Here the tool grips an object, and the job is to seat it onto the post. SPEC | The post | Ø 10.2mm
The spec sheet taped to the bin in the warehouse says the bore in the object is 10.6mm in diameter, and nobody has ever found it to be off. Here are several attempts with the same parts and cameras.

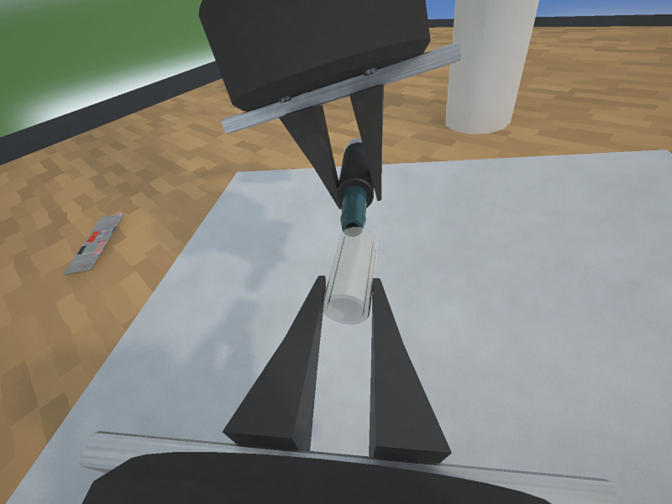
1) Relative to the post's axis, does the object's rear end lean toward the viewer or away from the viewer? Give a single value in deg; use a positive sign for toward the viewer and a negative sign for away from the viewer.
-4

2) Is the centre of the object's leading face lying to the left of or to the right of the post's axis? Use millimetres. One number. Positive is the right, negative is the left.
+2.5

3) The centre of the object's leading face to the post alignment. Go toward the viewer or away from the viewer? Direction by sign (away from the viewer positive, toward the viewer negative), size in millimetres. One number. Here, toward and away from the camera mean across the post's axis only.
+1.0

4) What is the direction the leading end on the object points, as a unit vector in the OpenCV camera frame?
[0.17, -0.67, 0.72]

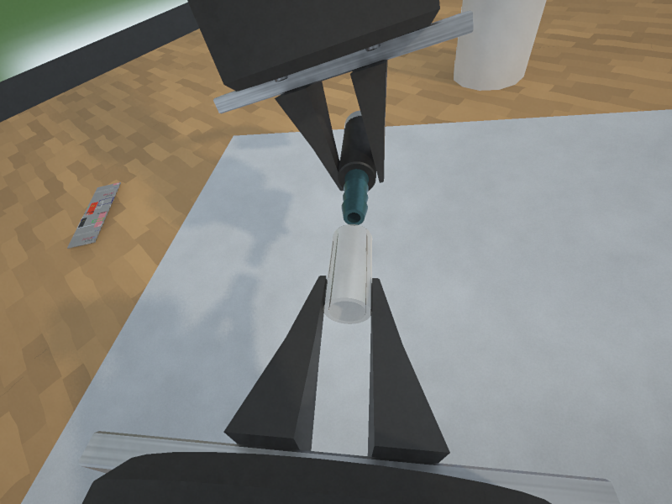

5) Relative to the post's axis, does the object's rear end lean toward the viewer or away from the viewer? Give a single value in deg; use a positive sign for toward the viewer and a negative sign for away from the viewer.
0

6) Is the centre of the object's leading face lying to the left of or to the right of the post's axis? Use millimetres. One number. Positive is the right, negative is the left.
0.0

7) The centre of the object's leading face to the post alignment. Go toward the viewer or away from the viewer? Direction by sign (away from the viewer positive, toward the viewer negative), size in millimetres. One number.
0.0

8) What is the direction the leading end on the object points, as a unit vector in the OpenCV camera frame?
[0.09, -0.73, 0.67]

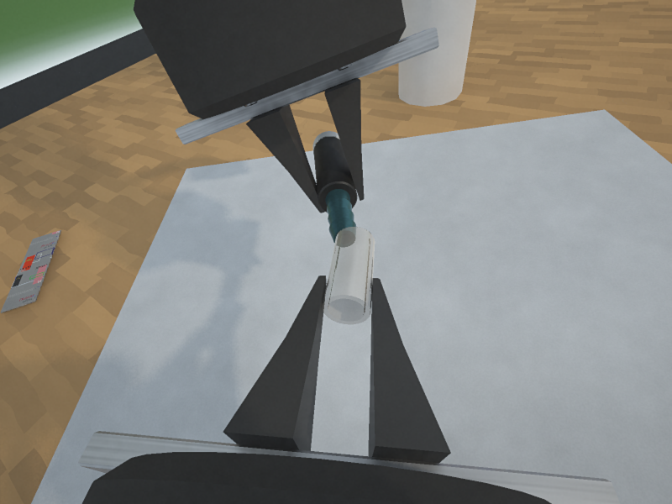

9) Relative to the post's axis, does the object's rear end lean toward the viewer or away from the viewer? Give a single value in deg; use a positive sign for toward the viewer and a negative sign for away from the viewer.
+2

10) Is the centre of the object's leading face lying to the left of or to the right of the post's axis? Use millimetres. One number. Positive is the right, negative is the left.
+3.5

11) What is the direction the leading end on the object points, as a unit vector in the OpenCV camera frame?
[0.13, -0.68, 0.72]

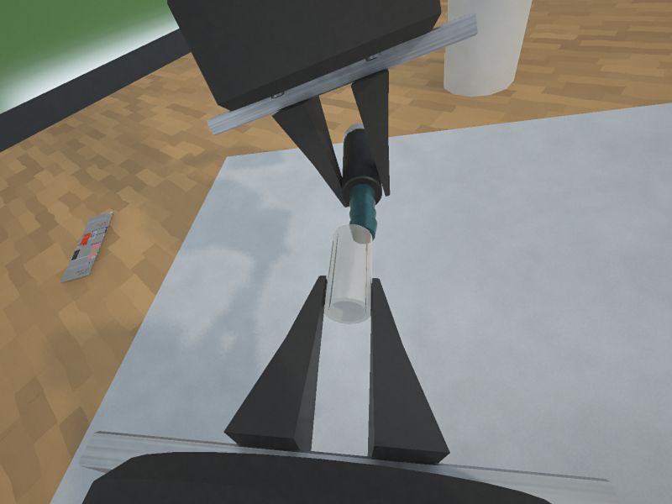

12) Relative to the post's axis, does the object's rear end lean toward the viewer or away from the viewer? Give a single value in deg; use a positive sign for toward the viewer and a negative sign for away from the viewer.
-2

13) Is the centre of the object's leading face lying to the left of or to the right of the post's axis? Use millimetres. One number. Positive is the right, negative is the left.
-3.9

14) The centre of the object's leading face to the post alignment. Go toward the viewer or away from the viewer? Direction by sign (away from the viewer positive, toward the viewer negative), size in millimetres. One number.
-0.5

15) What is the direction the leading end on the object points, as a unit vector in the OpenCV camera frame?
[0.09, -0.73, 0.67]

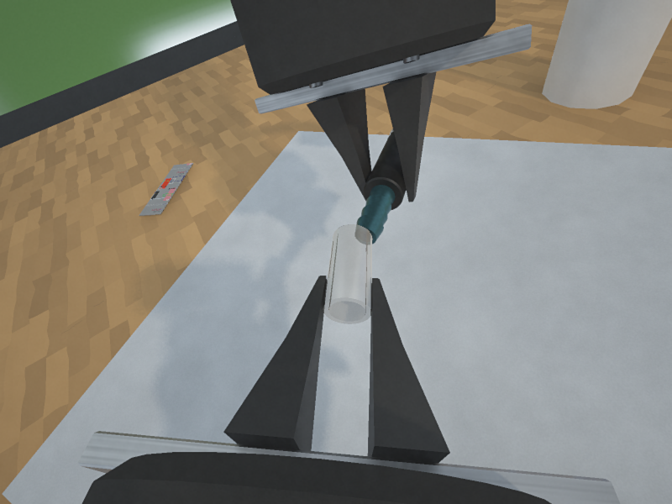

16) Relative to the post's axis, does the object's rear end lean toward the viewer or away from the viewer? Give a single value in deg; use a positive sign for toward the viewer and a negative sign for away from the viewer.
+4

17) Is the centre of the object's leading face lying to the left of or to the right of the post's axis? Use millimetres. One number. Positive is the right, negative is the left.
-4.0

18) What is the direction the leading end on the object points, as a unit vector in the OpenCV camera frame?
[0.09, -0.73, 0.67]

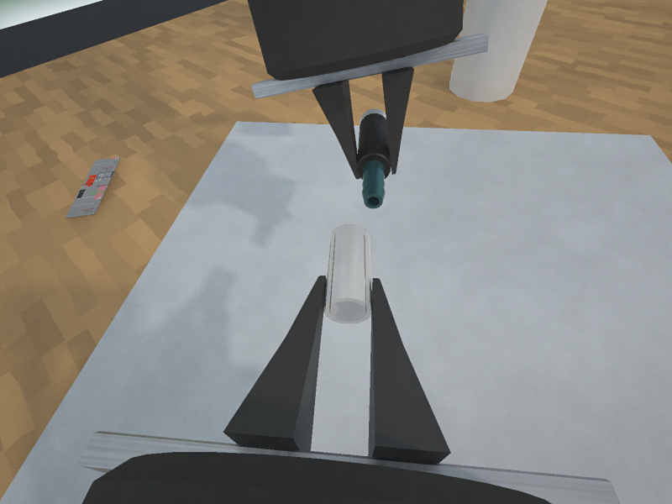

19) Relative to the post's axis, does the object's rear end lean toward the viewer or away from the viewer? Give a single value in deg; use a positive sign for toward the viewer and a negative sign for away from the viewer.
0

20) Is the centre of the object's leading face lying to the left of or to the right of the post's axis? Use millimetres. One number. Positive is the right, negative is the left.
-8.4

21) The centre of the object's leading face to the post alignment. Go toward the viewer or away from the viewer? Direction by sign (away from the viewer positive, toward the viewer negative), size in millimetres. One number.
+6.8

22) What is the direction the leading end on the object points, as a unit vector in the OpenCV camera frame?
[0.05, -0.74, 0.68]

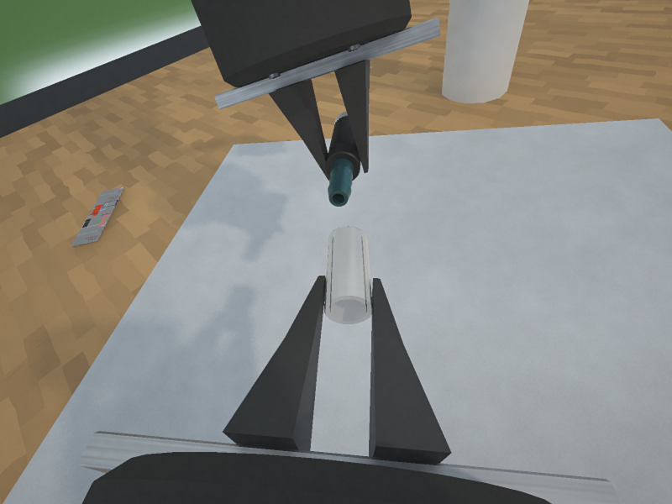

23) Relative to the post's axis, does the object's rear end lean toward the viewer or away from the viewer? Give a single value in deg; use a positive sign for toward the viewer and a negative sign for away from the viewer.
+1

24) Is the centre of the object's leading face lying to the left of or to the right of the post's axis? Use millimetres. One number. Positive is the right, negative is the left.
+5.3

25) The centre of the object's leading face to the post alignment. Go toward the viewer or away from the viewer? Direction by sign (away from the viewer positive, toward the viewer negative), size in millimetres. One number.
+0.7

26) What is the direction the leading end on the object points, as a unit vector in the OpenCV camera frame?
[0.02, -0.69, 0.72]

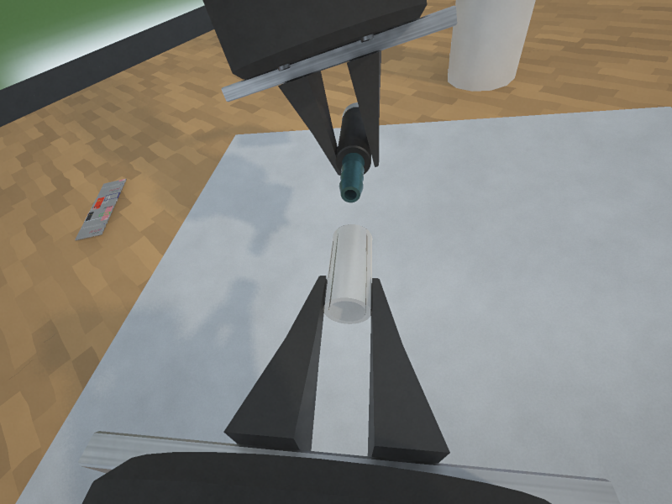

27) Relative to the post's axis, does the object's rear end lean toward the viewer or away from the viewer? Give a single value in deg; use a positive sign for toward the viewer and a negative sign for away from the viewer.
-1

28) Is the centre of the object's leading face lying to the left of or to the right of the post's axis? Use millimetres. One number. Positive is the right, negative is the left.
+2.0

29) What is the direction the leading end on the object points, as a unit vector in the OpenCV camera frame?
[0.09, -0.73, 0.67]
